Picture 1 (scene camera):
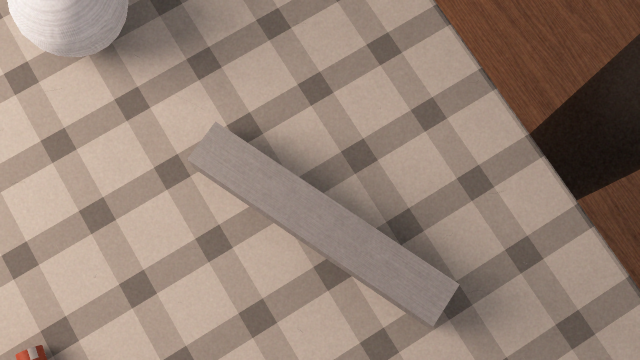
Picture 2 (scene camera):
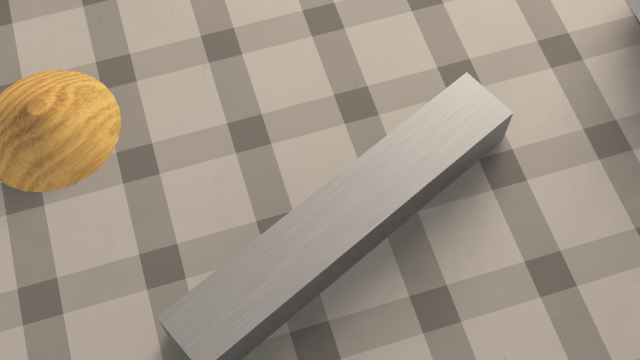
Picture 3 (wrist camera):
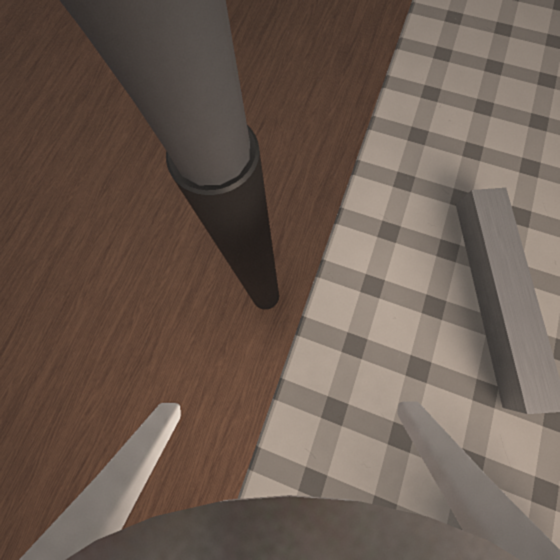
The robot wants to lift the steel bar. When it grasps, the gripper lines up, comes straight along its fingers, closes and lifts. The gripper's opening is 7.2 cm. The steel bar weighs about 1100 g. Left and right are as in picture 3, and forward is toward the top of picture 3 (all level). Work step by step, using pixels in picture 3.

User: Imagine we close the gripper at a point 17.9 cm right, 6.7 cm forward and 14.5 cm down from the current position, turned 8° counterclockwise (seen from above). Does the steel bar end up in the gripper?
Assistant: Open fingertips: (459, 300) and (543, 288)
Their height above the table: 1.3 cm
Way in: clear.
The fingers overlap it by 1.6 cm from their tips.
Width at the pads: 3.0 cm
Once gripped, the pads press on it about 5° from head-on.
Weight: about 1100 g
Center of mass: (504, 293)
The pads can hold that.
Answer: Yes
